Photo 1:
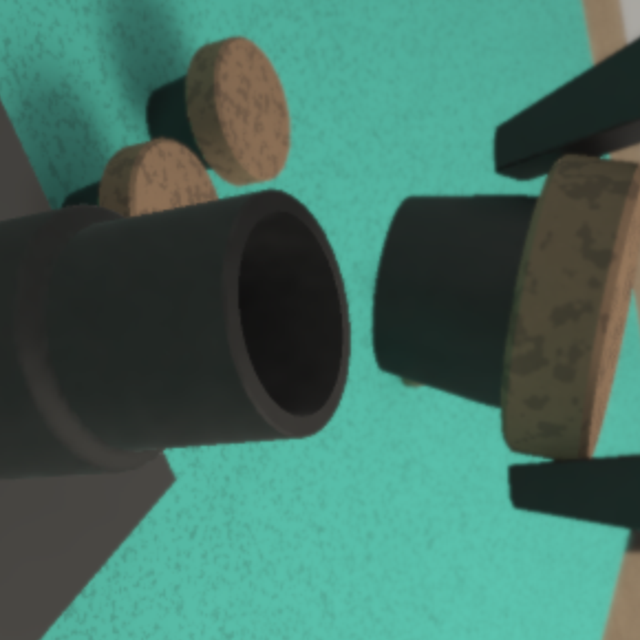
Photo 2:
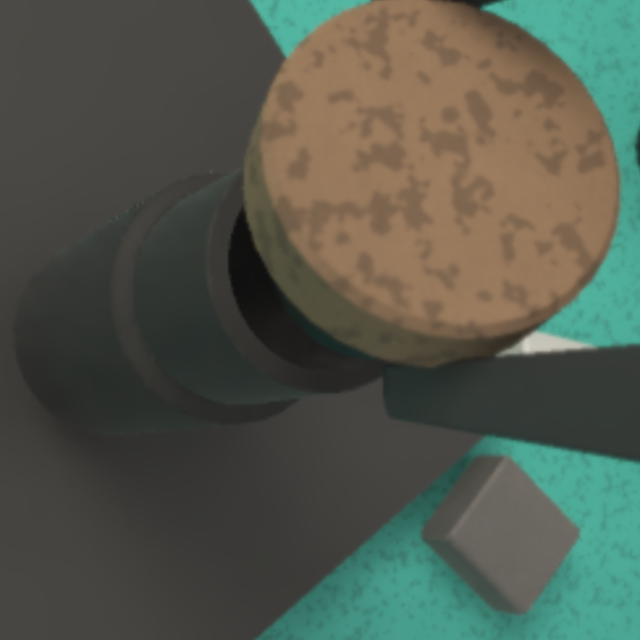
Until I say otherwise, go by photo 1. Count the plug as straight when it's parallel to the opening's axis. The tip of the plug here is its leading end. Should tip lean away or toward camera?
away
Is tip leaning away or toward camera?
toward
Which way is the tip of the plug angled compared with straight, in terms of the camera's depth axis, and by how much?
Toward the camera, 8°
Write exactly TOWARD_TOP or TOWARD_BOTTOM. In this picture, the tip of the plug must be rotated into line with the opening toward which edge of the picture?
TOWARD_BOTTOM
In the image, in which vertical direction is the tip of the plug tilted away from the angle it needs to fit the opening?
Up
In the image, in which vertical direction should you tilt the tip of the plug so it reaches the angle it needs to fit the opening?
Down
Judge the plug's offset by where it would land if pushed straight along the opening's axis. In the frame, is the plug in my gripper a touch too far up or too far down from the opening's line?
up
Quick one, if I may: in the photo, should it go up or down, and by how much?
Down, 1.9 mm
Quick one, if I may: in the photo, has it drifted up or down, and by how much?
Up, 1.9 mm
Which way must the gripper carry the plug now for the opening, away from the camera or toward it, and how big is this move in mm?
Toward the camera, 2.8 mm.
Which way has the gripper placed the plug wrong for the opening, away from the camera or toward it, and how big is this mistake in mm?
Away from the camera, 2.8 mm.
